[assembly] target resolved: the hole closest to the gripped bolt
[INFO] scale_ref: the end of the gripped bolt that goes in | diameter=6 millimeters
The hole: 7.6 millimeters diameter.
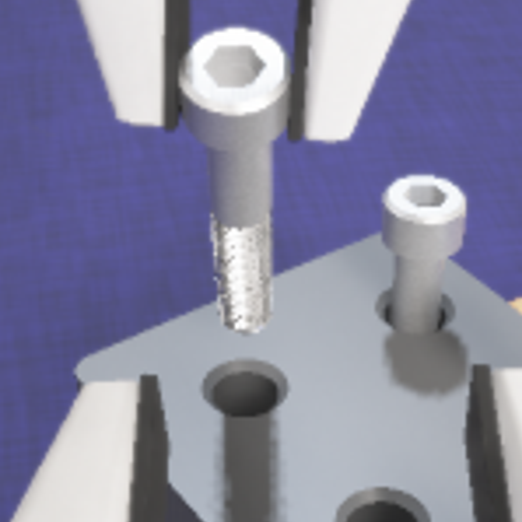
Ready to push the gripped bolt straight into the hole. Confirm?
No. Swing the gripped bolt's back end 21.3° farther from the camera, pivoting on its tip. Move the gripped bolt 4.5 mm closer to the camera. Then push it straight in.
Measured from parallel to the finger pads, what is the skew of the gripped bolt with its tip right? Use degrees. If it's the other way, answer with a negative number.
1.8
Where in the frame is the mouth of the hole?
(245, 387)
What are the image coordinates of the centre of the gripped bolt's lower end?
(245, 311)
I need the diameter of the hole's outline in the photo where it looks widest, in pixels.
68
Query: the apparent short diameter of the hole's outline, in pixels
46
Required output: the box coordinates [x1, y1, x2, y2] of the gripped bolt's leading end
[219, 289, 272, 334]
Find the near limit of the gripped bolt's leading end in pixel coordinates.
(246, 334)
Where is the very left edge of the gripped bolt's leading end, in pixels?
(219, 312)
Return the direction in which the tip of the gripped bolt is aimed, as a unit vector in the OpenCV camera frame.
[-0.02, 0.40, 0.92]
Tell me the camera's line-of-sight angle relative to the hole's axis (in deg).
48.0
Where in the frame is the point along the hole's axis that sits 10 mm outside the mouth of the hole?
(243, 316)
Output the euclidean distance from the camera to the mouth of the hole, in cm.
13.6 cm
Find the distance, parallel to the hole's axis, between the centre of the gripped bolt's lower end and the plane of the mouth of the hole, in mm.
7.0 mm
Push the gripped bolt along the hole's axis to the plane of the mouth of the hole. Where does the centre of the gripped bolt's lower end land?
(247, 360)
